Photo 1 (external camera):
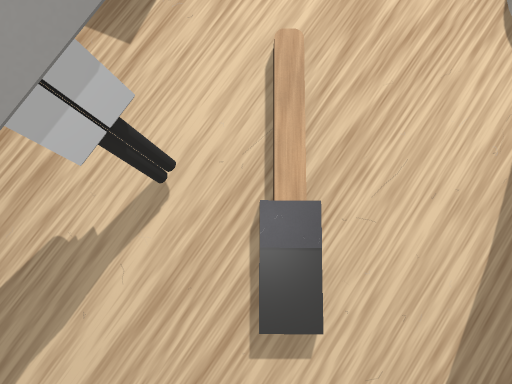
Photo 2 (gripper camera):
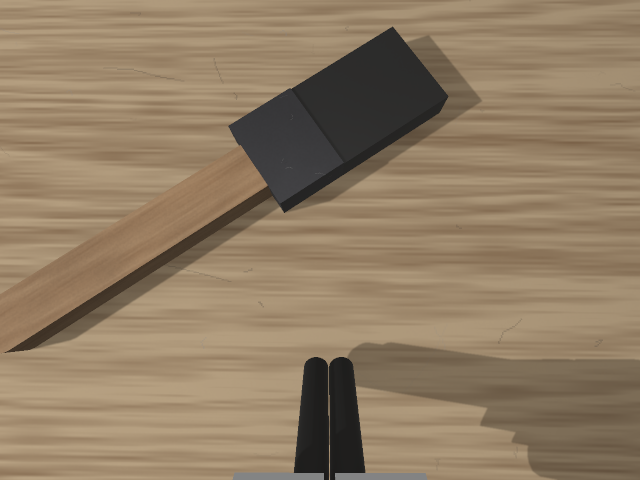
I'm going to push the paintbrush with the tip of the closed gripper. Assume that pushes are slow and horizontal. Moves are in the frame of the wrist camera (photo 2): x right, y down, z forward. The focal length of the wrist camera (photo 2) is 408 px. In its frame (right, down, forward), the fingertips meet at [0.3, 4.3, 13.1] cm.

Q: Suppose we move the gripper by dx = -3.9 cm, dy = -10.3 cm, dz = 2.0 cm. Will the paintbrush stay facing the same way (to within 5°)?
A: No.
